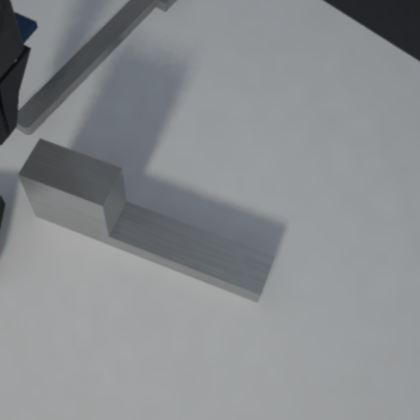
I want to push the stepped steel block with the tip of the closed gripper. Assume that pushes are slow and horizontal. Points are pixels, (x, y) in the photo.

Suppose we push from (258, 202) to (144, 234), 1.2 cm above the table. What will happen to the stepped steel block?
It slides, and turns clockwise by about 25° (seen from above).
